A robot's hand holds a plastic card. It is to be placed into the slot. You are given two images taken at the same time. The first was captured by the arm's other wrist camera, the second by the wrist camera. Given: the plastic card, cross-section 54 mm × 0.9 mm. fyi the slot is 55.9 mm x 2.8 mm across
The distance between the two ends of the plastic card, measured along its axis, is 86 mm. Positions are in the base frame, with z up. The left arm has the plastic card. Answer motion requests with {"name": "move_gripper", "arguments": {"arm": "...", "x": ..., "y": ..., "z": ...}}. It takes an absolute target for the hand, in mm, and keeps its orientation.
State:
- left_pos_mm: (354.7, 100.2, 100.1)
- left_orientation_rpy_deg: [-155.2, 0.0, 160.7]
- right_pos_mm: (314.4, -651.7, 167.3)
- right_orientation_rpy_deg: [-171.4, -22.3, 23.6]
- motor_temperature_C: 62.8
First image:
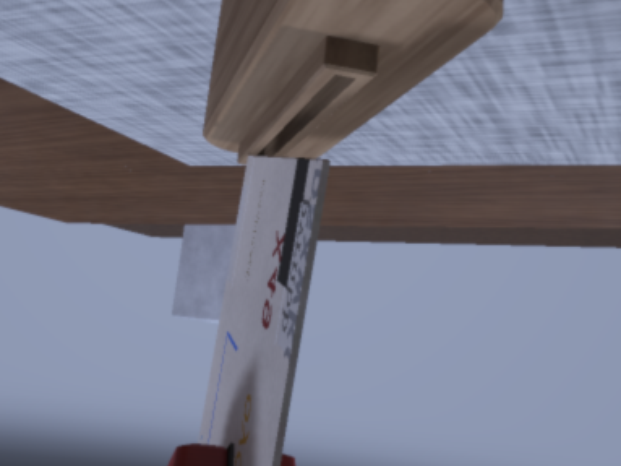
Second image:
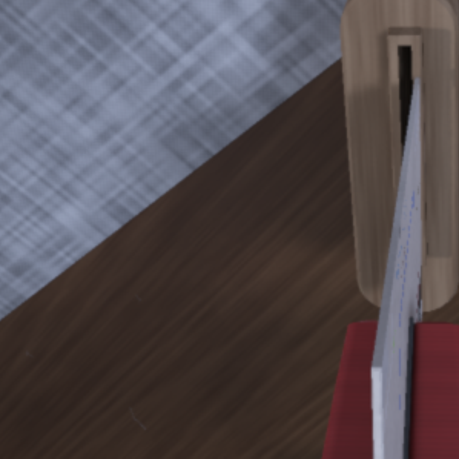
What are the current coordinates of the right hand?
(314.4, -651.7, 167.3)
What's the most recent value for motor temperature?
62.8 C
